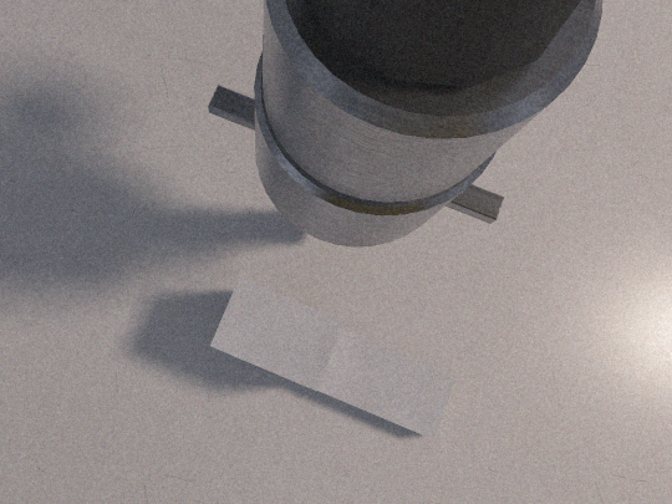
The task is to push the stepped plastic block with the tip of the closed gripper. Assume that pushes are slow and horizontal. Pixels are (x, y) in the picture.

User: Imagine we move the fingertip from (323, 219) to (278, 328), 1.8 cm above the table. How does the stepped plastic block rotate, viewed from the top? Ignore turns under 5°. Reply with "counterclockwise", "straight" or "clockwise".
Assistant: counterclockwise
